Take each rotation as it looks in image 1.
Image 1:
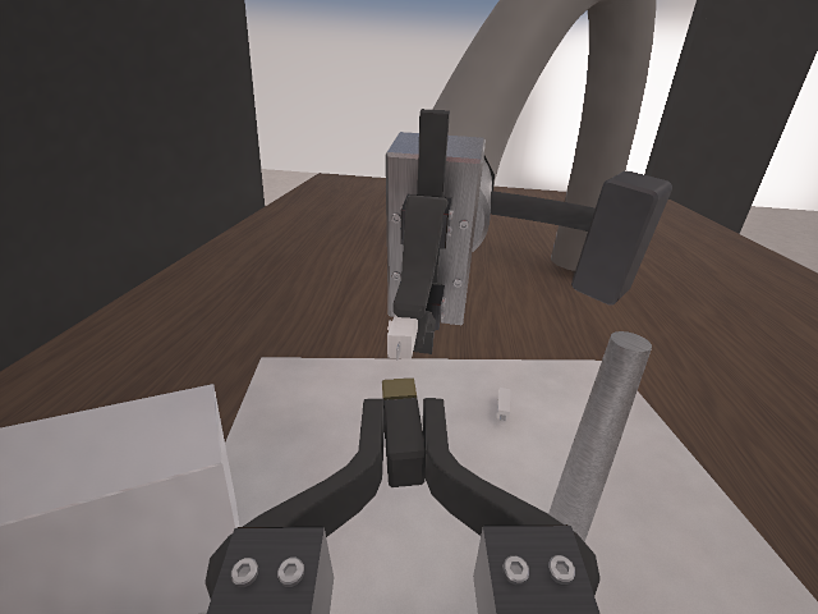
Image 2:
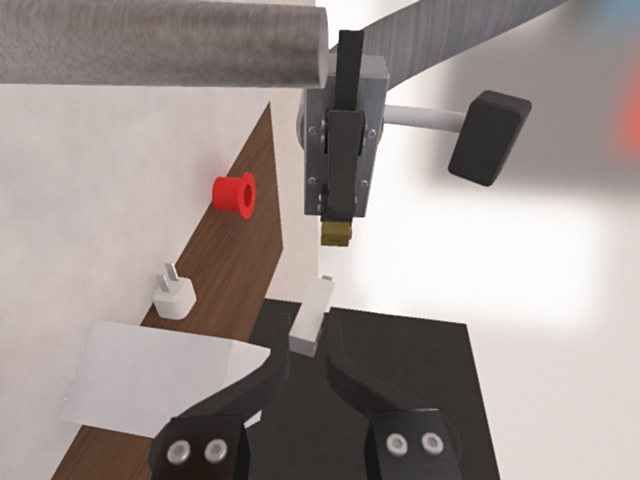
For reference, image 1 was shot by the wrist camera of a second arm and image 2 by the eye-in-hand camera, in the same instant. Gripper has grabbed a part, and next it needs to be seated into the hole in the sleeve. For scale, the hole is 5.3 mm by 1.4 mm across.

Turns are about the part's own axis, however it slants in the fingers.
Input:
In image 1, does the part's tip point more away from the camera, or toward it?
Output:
Toward

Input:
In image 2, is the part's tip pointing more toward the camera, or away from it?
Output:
Away
